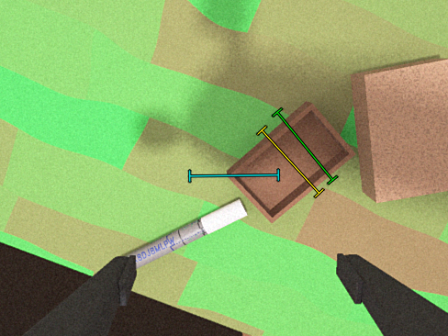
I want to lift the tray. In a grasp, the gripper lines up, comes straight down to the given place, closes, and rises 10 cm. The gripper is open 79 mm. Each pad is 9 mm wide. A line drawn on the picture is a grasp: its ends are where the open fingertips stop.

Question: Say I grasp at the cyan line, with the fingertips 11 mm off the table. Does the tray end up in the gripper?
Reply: Yes
